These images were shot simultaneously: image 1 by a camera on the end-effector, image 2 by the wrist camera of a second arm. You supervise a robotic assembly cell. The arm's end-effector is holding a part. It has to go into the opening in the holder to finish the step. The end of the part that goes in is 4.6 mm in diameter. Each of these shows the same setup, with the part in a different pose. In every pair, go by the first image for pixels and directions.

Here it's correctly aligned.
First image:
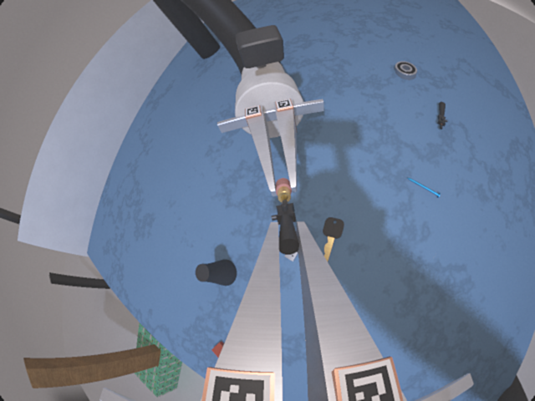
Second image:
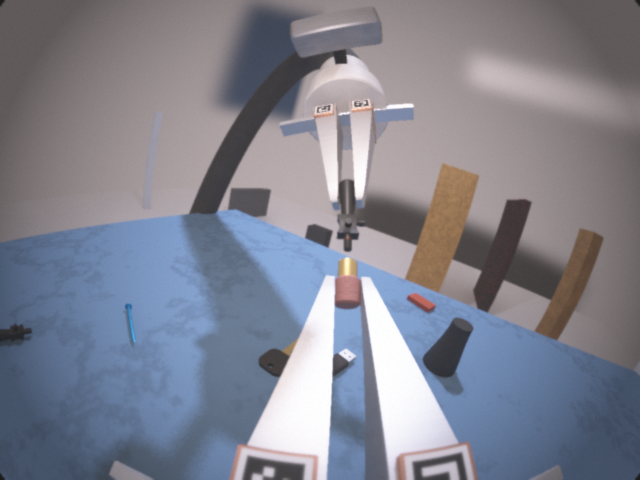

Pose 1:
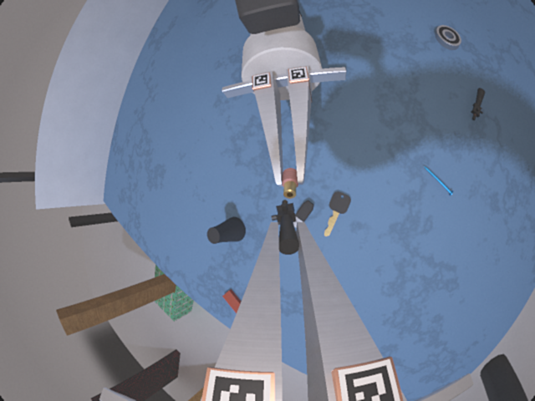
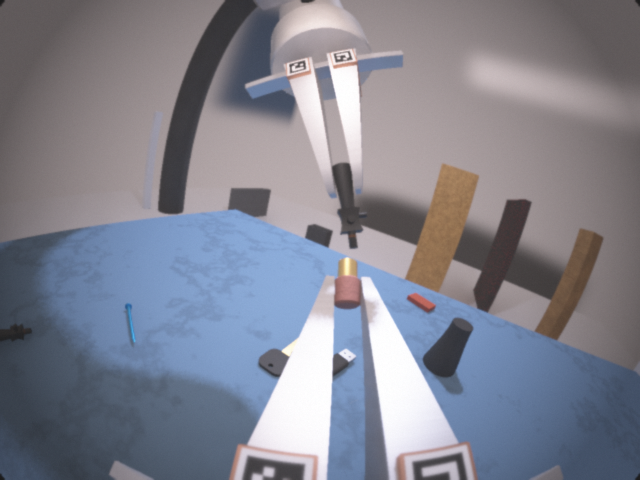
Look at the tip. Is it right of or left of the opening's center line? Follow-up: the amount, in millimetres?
Left, 3.3 mm
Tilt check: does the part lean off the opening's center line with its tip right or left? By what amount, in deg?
Left, 5°
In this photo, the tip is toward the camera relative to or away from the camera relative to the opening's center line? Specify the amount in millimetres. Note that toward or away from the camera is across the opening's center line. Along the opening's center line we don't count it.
Toward, 0.5 mm
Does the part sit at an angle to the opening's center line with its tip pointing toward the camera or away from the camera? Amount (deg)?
Away, 23°
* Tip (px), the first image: x=284, y=202
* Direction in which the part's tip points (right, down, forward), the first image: [0.03, -0.49, 0.87]

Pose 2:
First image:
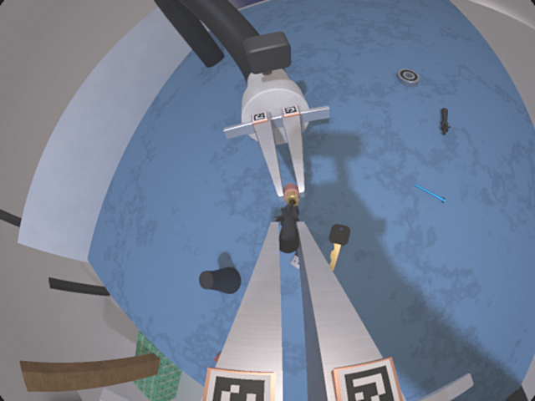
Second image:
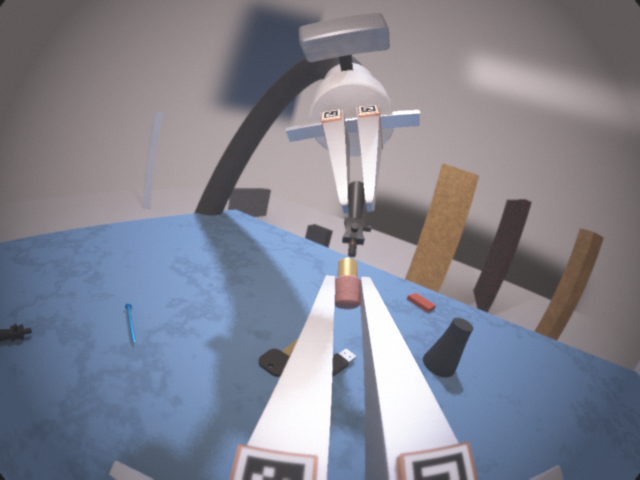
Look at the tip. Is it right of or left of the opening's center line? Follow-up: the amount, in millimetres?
Left, 2.2 mm
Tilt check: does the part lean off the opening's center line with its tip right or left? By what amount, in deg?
Right, 5°
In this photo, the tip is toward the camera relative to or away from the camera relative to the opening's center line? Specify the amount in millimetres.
Away, 0.5 mm
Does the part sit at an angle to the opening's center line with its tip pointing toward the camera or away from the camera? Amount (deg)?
Away, 3°
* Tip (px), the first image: x=290, y=205
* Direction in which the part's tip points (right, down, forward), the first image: [0.12, -0.41, 0.91]

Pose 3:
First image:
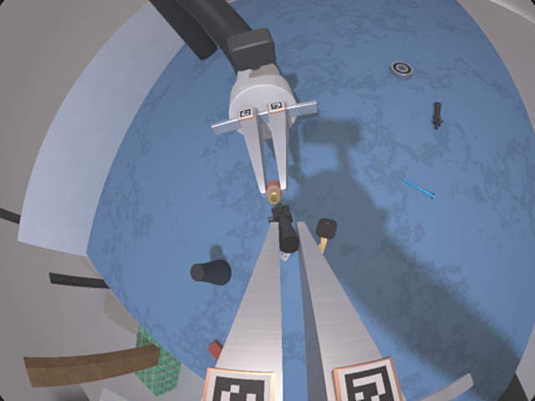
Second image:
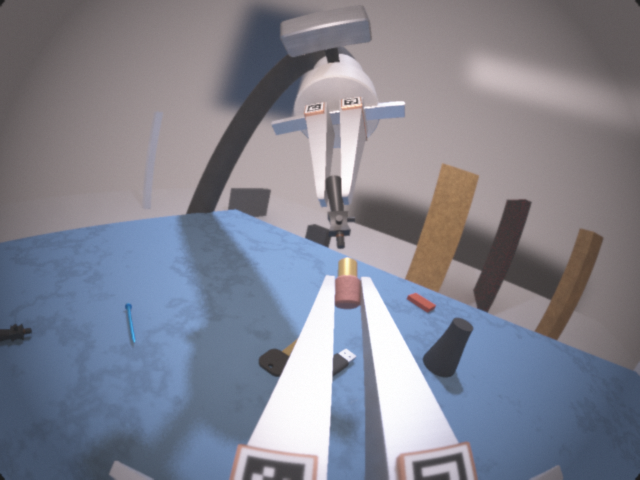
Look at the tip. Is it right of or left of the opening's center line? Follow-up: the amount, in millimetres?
Right, 3.7 mm
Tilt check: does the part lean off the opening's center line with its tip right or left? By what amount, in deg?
Left, 6°
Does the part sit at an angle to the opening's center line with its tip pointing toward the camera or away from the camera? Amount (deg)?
Away, 4°
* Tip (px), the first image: x=279, y=205
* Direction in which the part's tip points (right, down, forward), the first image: [-0.07, -0.42, 0.91]

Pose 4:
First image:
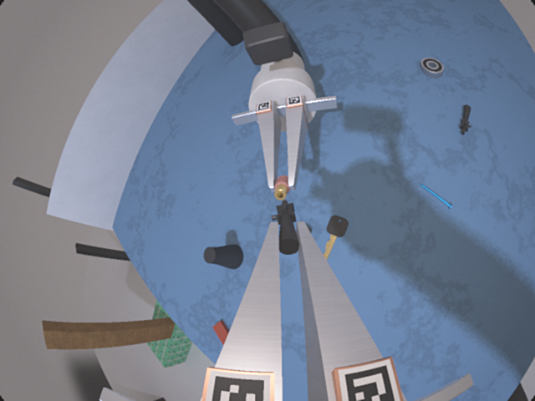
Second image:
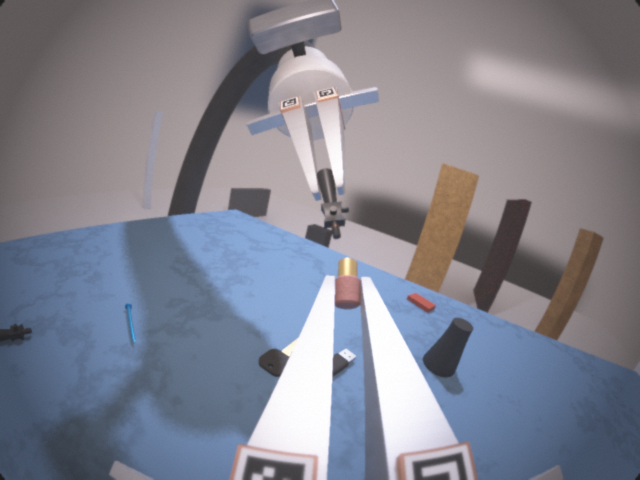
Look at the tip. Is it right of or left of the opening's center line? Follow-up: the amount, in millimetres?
Right, 4.7 mm
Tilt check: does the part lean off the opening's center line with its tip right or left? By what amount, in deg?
Left, 9°
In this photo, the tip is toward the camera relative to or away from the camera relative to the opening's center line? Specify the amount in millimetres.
Toward, 4.1 mm
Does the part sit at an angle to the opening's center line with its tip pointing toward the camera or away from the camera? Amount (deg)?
Away, 6°
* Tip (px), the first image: x=284, y=202
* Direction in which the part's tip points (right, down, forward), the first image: [0.03, -0.49, 0.87]

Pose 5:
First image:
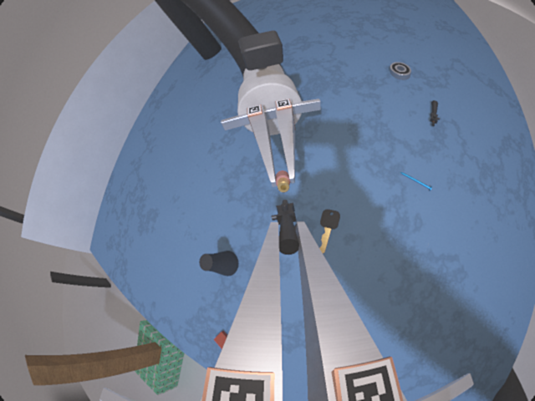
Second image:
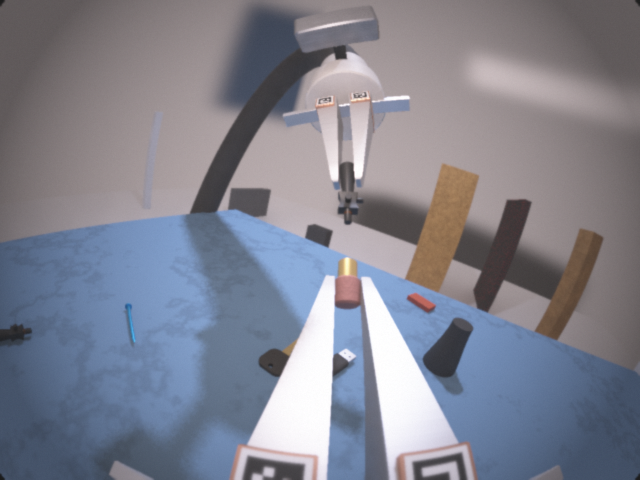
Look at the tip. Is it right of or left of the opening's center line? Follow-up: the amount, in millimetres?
0.0 mm
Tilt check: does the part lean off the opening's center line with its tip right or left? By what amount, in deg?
0°
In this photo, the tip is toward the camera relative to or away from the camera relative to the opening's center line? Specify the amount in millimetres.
Toward, 0.1 mm
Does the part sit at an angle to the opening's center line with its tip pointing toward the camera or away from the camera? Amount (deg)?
0°
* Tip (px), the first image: x=284, y=202
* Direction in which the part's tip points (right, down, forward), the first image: [0.03, -0.49, 0.87]
